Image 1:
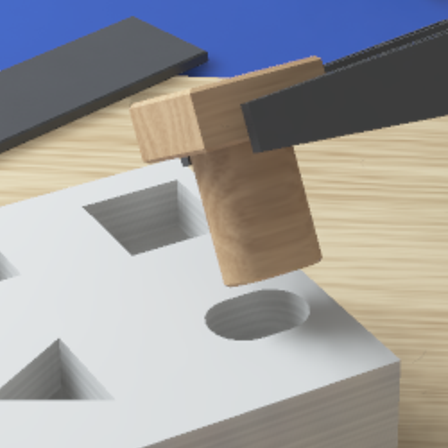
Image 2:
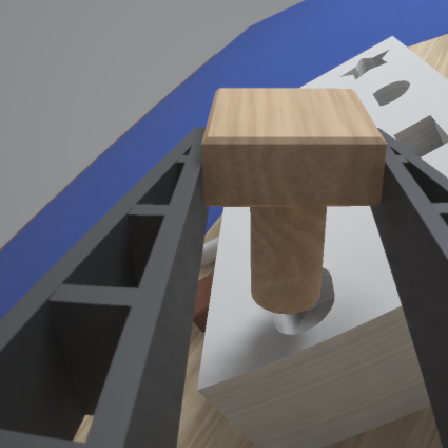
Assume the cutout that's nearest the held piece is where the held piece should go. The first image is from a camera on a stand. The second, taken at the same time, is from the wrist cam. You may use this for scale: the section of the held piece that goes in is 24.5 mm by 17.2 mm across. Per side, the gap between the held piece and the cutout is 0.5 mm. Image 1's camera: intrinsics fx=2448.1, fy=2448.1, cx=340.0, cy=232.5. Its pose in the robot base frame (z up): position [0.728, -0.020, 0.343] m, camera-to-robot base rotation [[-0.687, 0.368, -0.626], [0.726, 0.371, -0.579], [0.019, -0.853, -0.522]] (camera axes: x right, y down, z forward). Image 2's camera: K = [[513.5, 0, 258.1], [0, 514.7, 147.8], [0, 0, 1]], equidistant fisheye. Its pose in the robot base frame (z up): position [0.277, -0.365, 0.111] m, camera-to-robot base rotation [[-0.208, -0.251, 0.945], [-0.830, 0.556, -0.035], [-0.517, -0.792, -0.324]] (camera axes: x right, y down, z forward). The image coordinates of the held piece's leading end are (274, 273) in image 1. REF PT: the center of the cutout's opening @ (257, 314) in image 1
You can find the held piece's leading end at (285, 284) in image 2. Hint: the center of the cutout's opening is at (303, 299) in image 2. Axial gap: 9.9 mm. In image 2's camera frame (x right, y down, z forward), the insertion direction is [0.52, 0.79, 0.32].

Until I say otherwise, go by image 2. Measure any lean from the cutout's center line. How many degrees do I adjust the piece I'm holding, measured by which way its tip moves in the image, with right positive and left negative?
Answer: 29°

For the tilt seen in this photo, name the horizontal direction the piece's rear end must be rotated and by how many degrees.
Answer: Left, 29°

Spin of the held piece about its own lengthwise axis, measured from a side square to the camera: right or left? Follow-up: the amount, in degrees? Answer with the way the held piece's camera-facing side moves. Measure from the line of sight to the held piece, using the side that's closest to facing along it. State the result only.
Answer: Right, 4°

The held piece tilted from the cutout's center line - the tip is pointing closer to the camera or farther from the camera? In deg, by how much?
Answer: Farther, 11°

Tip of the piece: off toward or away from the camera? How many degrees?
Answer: Away, 11°

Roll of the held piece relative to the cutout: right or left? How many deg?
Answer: Right, 1°

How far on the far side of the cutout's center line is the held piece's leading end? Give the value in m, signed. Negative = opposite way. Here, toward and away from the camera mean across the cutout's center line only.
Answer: -0.0042

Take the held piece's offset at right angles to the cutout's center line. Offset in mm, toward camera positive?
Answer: 4.2 mm

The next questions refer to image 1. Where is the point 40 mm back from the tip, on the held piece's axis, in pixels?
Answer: (229, 106)

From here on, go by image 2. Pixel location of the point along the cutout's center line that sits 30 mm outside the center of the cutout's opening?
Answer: (244, 217)

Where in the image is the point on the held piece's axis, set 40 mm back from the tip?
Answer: (289, 137)

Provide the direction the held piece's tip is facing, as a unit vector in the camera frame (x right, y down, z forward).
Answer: [0.00, 0.92, 0.39]

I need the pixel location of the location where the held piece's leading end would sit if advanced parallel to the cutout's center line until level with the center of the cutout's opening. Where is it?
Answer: (303, 309)

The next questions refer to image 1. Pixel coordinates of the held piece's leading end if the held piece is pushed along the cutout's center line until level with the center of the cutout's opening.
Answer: (274, 309)
